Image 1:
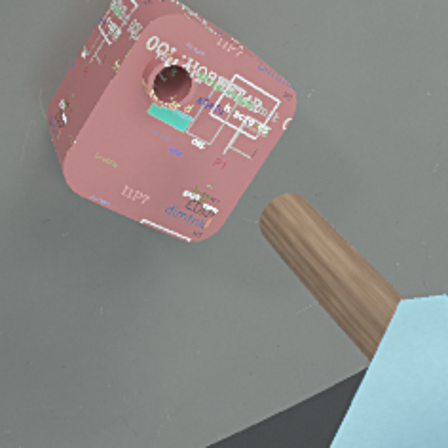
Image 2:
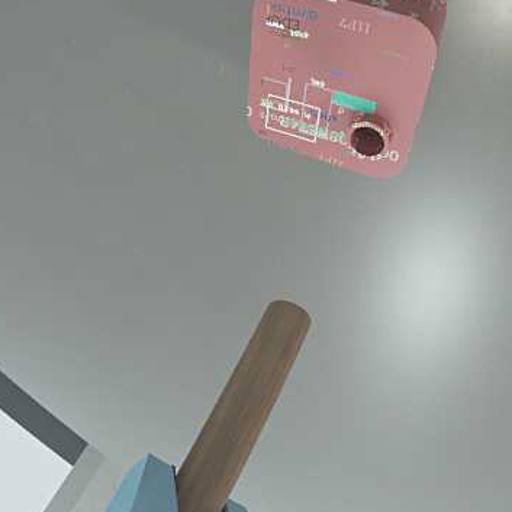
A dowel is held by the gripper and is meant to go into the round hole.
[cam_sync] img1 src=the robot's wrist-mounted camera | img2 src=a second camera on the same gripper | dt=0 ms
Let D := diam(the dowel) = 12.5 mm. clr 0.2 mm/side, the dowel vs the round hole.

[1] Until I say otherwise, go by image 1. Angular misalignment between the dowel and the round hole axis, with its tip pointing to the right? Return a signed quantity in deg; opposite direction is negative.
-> 0.0
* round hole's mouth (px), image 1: (172, 84)
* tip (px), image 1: (285, 218)
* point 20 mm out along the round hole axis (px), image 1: (192, 109)
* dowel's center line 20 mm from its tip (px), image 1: (329, 267)
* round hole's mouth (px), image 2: (367, 141)
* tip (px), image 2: (288, 316)
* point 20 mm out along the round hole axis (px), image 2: (353, 173)
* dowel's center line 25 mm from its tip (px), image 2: (250, 394)
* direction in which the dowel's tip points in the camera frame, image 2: [0.46, -0.67, 0.58]
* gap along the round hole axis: 8.32 cm
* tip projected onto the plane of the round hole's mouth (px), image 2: (366, 141)
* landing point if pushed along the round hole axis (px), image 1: (173, 84)
